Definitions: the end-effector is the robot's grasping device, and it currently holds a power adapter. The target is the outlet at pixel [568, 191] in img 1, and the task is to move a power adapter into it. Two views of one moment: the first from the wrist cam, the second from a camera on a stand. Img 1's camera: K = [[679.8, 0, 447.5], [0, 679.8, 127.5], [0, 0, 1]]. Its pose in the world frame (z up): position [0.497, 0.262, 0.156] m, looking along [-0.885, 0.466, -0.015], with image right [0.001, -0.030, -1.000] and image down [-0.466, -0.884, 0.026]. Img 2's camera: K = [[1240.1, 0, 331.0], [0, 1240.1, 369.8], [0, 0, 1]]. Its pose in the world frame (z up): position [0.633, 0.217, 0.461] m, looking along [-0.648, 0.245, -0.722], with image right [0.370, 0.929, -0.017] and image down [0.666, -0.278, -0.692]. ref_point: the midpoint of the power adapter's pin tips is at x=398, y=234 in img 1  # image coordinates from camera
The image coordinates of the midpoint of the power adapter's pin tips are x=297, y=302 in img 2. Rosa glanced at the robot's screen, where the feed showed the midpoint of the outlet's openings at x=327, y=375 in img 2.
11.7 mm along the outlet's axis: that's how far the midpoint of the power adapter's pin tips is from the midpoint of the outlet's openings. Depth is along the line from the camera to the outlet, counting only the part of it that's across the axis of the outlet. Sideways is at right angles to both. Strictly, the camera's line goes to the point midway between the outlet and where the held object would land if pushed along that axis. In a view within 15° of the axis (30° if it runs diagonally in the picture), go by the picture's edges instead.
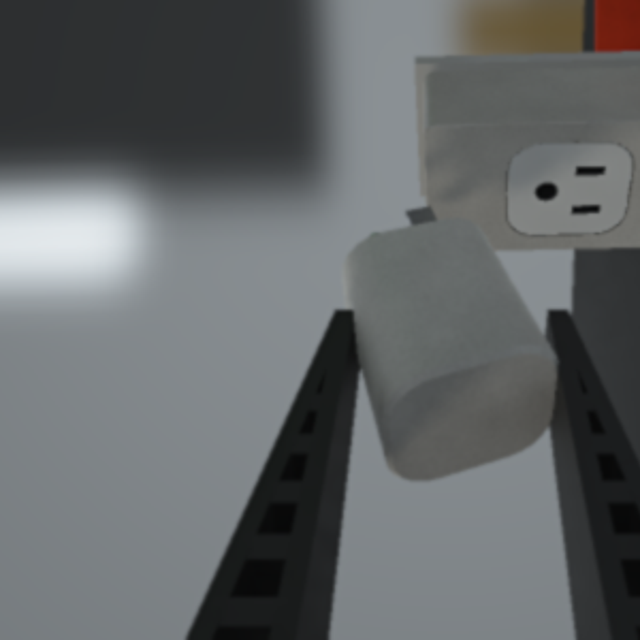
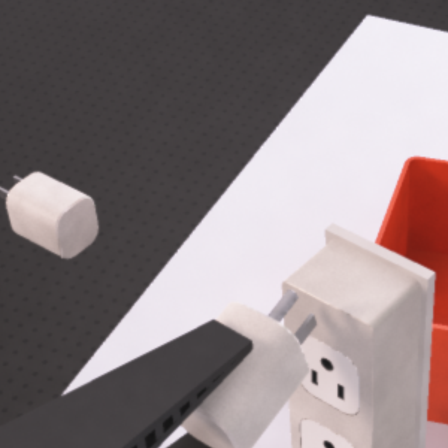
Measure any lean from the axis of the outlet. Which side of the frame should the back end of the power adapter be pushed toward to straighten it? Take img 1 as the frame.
Left

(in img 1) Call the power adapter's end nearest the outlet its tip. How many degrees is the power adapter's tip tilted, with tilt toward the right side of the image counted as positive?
-17°

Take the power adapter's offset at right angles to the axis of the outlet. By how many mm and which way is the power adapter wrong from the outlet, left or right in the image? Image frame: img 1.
45 mm left
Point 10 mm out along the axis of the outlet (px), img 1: x=575, y=215
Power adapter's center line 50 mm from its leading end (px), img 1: x=464, y=393
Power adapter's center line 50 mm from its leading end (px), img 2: x=211, y=413
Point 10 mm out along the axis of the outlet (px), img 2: x=310, y=390
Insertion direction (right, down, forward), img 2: [0.61, -0.58, 0.54]
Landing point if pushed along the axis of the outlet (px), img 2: x=317, y=284
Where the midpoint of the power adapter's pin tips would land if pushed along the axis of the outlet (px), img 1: x=400, y=205

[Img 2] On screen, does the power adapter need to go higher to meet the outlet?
No

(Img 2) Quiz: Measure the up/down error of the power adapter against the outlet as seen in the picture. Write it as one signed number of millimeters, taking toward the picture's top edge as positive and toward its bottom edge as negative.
+27 mm
